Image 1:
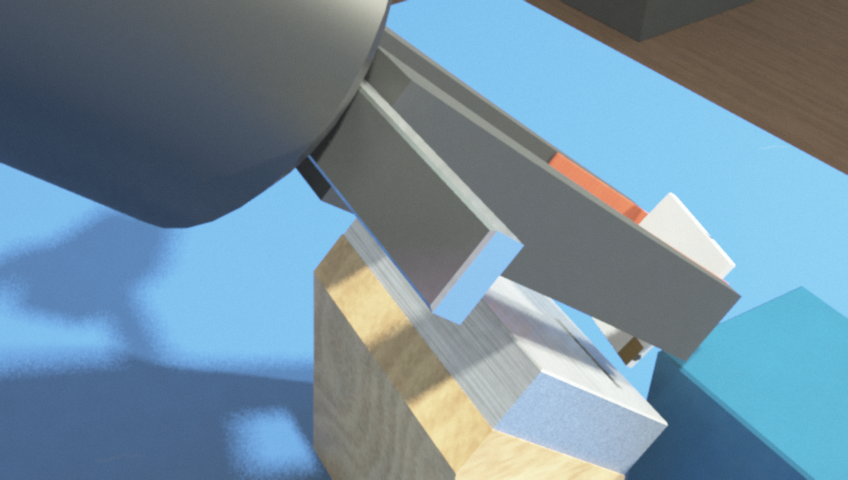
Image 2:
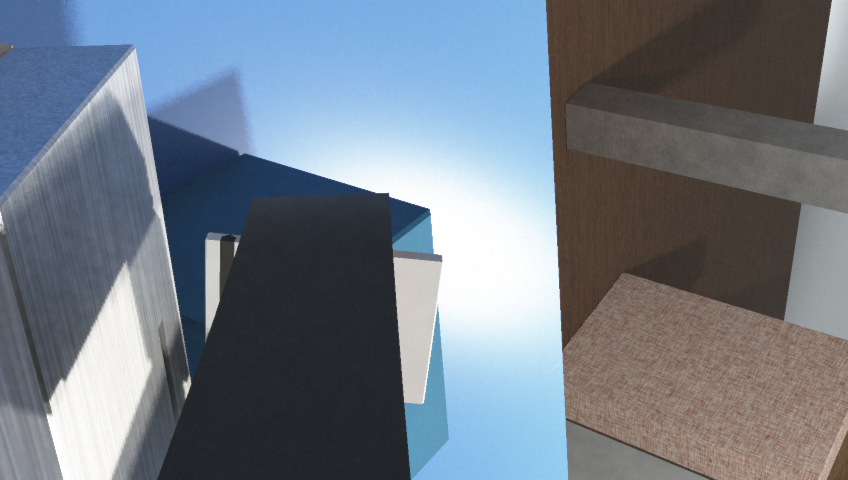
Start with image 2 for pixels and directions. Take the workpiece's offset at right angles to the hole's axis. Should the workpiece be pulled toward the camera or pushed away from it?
pulled

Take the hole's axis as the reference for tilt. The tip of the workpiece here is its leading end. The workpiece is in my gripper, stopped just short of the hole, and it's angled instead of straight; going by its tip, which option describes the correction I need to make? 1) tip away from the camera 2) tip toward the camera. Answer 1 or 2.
1

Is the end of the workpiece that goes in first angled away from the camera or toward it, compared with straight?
toward

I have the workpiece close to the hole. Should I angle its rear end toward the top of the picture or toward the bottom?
Top

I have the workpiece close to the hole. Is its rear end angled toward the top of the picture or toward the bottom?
Bottom

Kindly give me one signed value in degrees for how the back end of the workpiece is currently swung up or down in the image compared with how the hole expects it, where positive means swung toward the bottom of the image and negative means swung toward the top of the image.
+8°

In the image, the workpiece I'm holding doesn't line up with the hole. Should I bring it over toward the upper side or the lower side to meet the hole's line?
lower

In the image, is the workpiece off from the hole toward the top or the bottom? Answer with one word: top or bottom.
top
